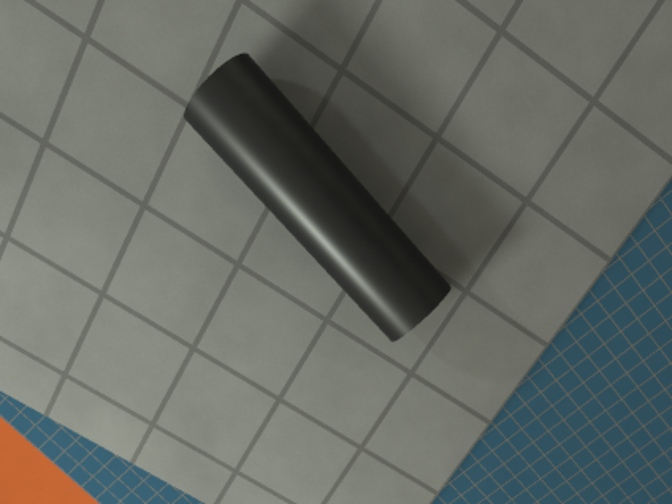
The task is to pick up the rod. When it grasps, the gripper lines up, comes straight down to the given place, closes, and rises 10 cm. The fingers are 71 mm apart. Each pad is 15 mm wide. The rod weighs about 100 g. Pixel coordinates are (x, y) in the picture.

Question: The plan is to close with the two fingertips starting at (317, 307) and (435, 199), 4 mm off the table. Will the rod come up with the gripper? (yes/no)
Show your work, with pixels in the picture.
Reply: Way in: clear.
The fingers overlap it by 31 mm from their tips.
Width at the pads: 35 mm
Once gripped, the pads press on it head-on.
Weight: about 100 g
Center of mass: (324, 207), 28 mm horizontally from the middle of where it's gripped
The pads can hold that.
Answer: yes
